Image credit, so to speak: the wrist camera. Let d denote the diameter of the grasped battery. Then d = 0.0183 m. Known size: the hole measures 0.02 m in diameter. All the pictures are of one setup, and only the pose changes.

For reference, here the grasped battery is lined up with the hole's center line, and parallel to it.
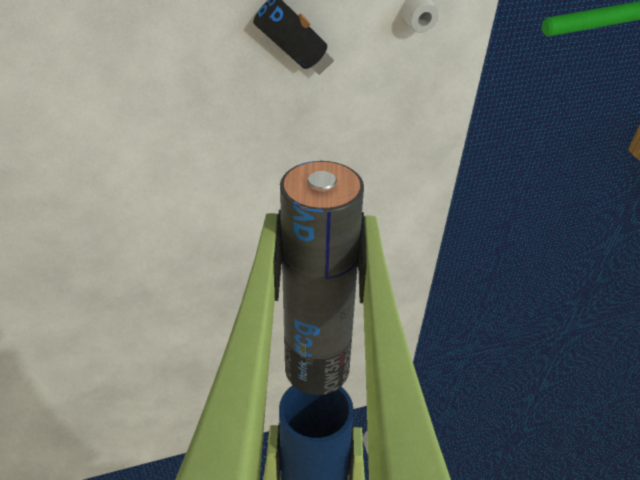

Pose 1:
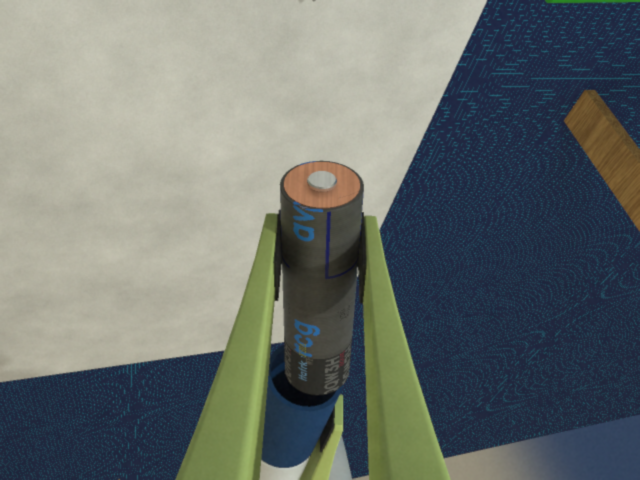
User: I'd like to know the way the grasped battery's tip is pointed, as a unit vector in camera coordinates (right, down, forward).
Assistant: [-0.02, 0.75, 0.67]

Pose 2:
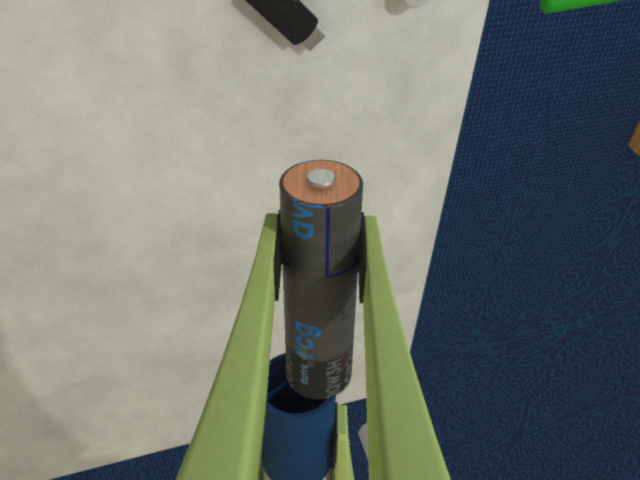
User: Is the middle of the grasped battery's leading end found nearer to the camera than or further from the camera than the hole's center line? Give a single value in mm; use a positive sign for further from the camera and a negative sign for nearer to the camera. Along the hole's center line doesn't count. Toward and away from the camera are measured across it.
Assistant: 0.5
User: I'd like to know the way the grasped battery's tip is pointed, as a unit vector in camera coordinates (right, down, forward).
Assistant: [-0.01, 0.77, 0.64]

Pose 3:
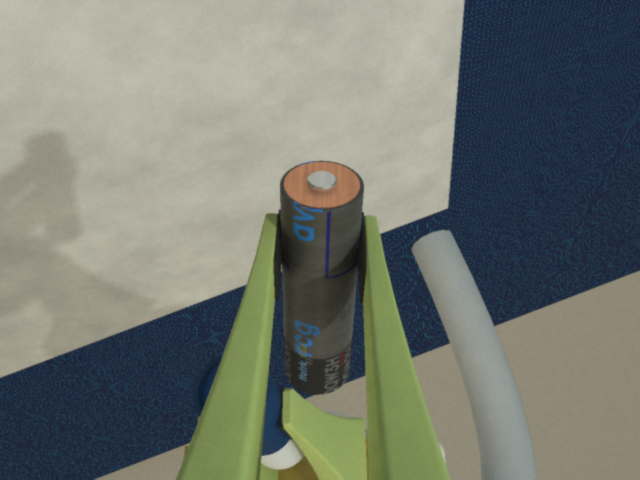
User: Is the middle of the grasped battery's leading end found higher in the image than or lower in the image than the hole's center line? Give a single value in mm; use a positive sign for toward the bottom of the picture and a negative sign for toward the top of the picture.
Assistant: -4.4
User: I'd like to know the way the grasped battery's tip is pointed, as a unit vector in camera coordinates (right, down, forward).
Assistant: [-0.02, 0.75, 0.67]
